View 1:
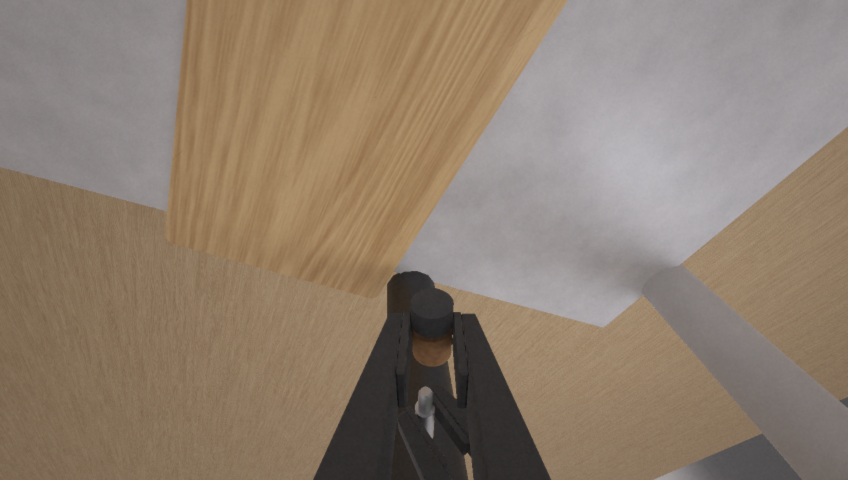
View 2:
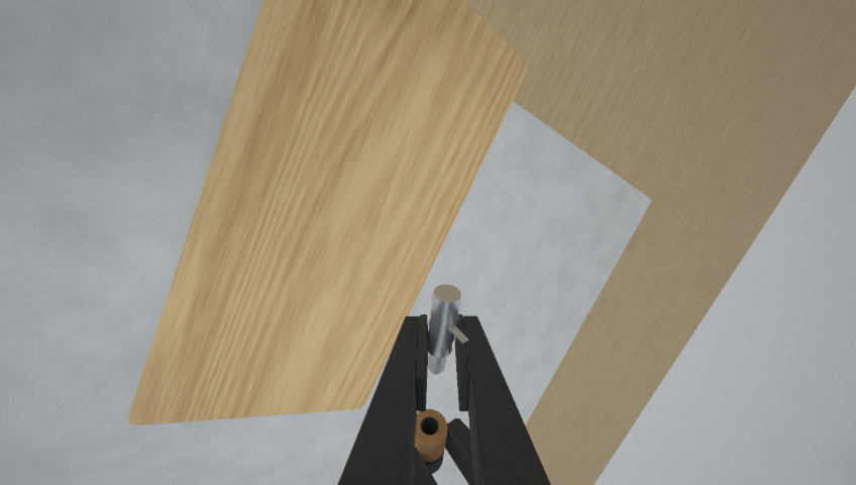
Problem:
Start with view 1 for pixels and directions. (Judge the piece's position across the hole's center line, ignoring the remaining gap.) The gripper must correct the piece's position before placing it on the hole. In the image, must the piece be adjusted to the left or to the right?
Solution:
To the right
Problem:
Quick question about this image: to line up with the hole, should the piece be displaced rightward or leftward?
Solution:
It should be displaced rightward.
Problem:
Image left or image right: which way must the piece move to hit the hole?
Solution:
Image right
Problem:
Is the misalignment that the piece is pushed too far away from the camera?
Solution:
Yes
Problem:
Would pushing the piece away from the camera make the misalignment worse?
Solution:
Yes
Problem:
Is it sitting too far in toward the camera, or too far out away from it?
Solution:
Too far out away from it
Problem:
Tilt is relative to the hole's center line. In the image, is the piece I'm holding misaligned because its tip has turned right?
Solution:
Yes
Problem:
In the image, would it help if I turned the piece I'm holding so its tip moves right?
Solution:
No
